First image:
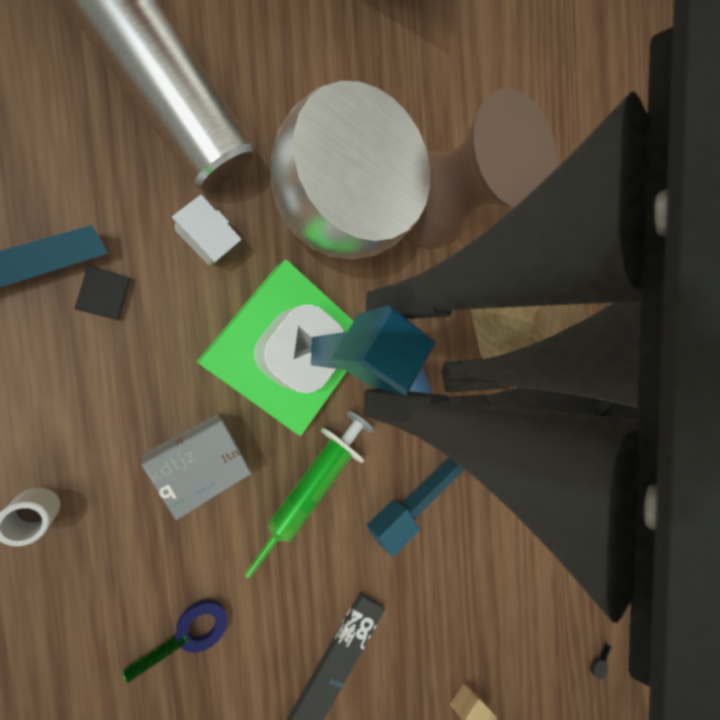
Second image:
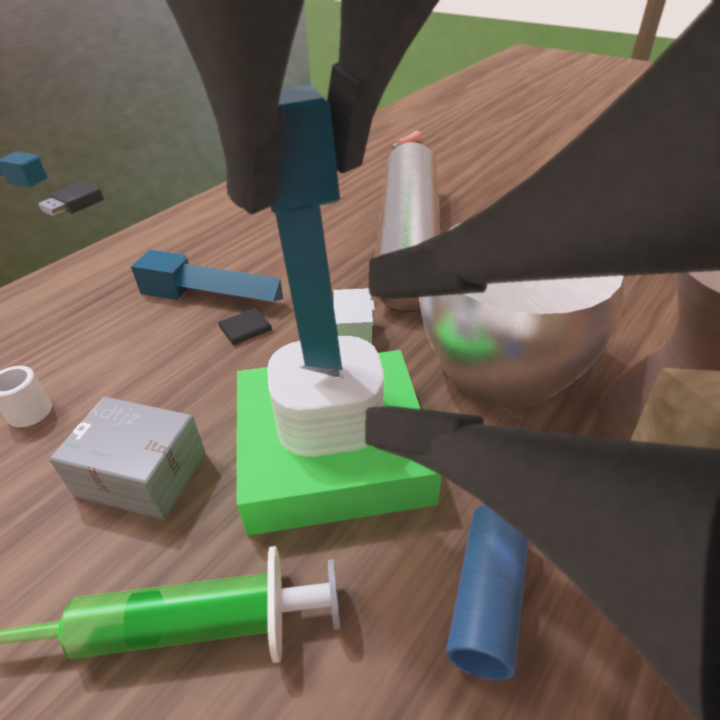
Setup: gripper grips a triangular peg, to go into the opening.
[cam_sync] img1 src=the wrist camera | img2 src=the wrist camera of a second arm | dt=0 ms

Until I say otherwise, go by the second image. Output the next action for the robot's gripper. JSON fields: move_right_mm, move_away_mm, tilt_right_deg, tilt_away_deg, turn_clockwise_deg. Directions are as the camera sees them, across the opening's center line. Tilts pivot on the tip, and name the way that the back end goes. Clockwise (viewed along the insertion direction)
{"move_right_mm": -0.2, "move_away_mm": 4.8, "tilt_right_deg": 3, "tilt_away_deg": -4, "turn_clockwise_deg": 5}
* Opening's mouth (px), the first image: (305,344)
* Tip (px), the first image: (319,351)
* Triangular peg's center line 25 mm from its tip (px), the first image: (338,351)
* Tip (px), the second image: (327,361)
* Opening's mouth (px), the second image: (326,364)
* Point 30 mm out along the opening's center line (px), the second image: (319,278)
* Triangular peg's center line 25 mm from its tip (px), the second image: (315,284)
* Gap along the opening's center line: 5.5 mm
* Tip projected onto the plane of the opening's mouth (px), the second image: (328,375)
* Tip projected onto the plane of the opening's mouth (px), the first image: (314,351)
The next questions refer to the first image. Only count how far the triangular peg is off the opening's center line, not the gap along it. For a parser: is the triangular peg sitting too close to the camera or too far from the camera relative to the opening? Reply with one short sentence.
It is too far from the camera.
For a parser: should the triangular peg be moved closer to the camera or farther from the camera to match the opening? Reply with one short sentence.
It should be moved closer to the camera.
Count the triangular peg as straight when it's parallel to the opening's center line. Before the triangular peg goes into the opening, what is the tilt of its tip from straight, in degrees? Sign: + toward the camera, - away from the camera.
-5°
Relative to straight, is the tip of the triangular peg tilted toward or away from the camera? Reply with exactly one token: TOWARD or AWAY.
AWAY
